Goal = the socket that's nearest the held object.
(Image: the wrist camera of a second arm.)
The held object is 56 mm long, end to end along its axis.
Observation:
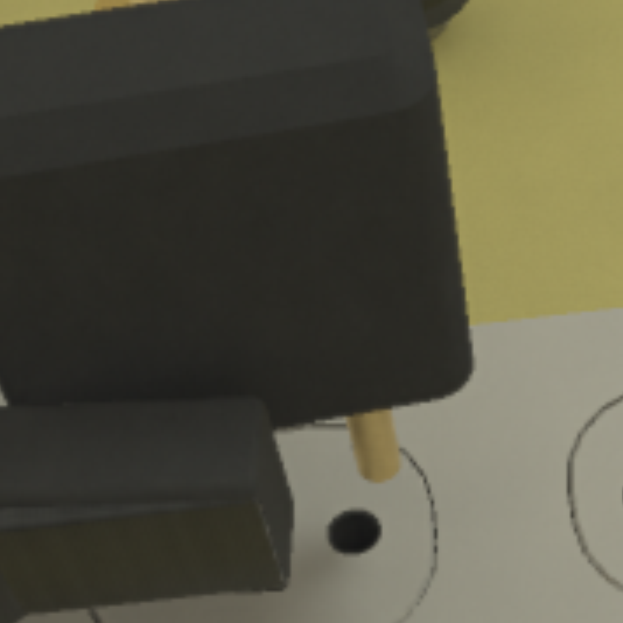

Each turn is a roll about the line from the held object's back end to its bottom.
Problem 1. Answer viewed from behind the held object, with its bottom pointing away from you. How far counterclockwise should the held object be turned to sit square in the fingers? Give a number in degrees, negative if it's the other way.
-10

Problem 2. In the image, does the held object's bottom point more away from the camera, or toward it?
away

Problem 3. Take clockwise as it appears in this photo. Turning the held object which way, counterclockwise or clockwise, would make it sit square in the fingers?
clockwise
